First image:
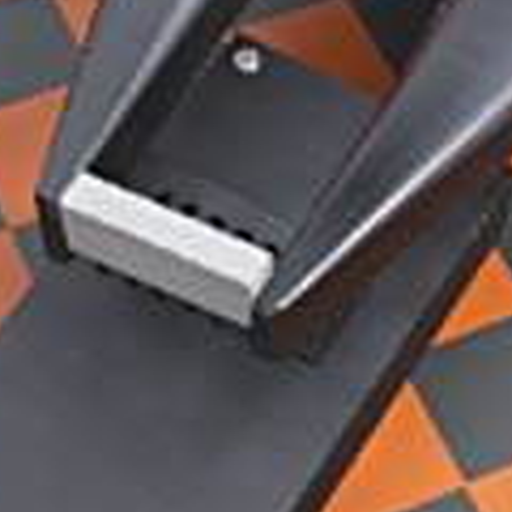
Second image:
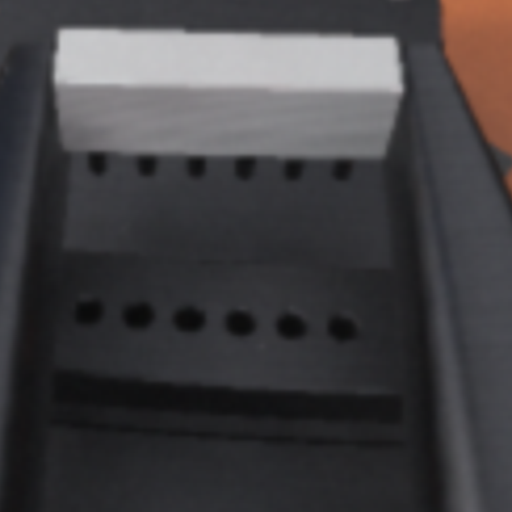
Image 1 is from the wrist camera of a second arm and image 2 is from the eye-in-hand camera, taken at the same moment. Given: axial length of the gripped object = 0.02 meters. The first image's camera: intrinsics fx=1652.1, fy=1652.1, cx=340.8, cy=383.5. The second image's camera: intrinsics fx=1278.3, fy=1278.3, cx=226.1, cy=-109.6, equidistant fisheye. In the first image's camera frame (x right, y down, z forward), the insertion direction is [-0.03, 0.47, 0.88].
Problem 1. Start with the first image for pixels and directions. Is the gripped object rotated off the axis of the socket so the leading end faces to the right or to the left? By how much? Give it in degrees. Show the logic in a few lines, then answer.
Leading end at [175, 302]
20 mm back along its center line: [164, 228]
If it were straight, that would be at [167, 230]
The difference has a component of 3.2 px to the left
At about 7.01 px/mm, that's 3.2 / 7.01 = 0.5 mm
Its upper end leans asin(0.5 / 20) = 1° that way, so its leading end points to the right
=> Right, 1 degree

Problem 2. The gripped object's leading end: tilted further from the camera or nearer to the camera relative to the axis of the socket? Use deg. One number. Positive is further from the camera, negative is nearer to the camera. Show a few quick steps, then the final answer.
Leading end at [175, 302]
20 mm back along its center line: [164, 228]
If it were straight, that would be at [167, 230]
The difference has a component of 1.4 px further from the camera
At about 5.82 px/mm, that's 1.4 / 5.82 = 0.2 mm
Its upper end leans asin(0.2 / 20) = 1° that way, so its leading end points nearer to the camera
=> -1

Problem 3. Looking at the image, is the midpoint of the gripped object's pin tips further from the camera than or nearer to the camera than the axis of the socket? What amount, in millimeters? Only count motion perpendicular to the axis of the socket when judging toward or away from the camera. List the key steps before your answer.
The first image: leading end at [175, 302], socket at [228, 231]
The second image: leading end at [220, 171], socket at [215, 320]
Let g be the gap along the axis, d the offset away from the first image's camera, and s the offset to the right in the first image
s ≈ -9.2 mm
In the first image it looks -10.6 mm out along the axis: 0.55 g + 0.83 d + 0.03 s = -10.6
In the second image it looks 15.6 mm out along the axis: 0.4 g - 0.76 d - 0.52 s = 15.6
Solving: g = 1.5 mm, d = -13.4 mm
=> Nearer, 13.4 mm

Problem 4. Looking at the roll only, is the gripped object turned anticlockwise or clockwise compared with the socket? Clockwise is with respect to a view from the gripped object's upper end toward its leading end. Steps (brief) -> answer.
Across its leading end, its midline runs from [100, 269] to [251, 336]
Matched to the socket, that would run from [103, 265] to [249, 340]
So it's rolled about 4° anticlockwise
=> Anticlockwise
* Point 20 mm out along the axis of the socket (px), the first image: [225, 156]
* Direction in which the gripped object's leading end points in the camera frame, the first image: [-0.01, 0.48, 0.88]
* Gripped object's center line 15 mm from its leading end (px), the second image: [226, 91]
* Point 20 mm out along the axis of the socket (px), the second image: [218, 228]
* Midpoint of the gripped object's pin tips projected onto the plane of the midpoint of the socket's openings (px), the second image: [219, 178]
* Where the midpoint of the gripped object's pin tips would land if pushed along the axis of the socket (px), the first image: [175, 307]

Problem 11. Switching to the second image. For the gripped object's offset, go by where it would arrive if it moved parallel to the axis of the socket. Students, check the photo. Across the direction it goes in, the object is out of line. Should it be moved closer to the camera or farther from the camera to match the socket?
Closer

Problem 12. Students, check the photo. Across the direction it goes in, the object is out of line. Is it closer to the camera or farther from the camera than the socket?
Farther
